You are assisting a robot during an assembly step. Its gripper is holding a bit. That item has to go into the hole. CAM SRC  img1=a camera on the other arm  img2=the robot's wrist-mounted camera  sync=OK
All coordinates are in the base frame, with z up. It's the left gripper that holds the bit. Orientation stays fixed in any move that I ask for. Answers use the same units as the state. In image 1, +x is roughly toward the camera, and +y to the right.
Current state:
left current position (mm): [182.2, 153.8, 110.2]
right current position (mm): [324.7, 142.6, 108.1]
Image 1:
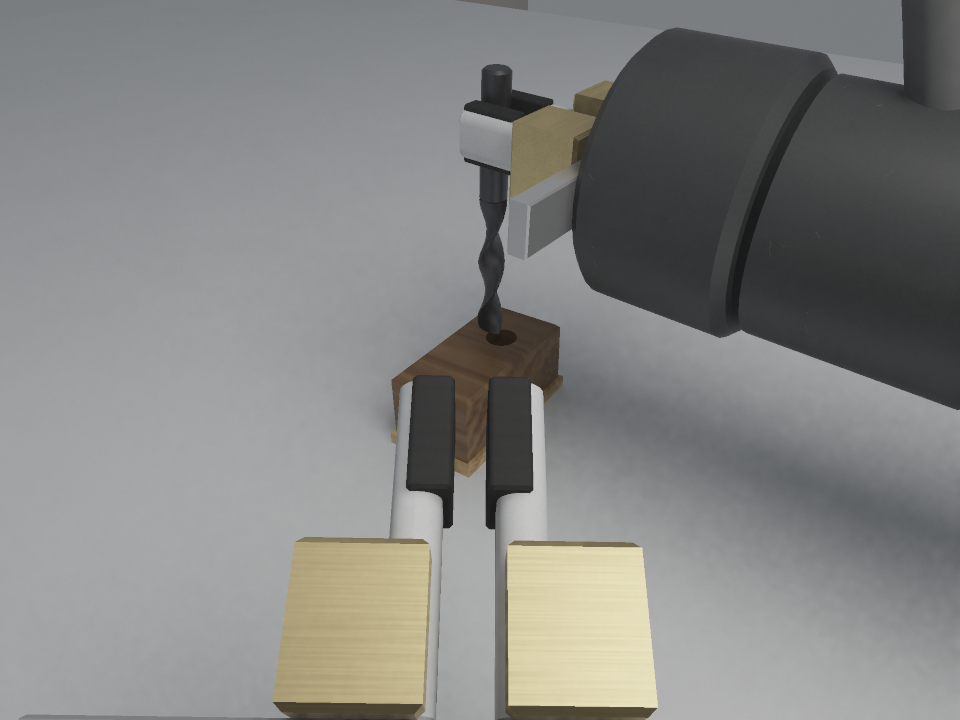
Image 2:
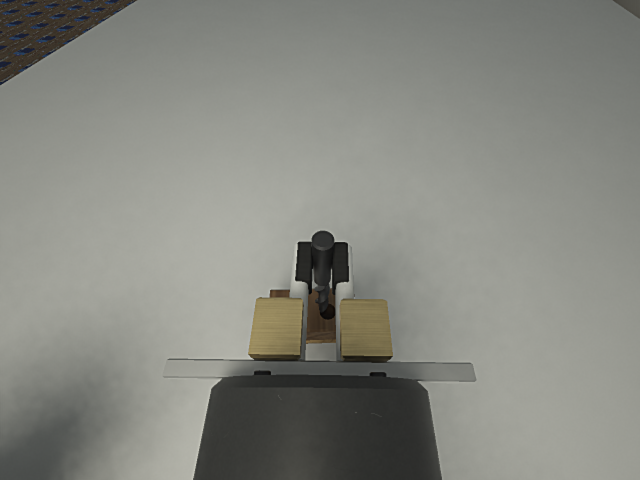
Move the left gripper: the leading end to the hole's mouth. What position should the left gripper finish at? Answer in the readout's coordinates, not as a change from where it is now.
[180.2, 158.3, 105.1]
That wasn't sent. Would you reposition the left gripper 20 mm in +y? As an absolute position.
[182.2, 173.8, 110.2]
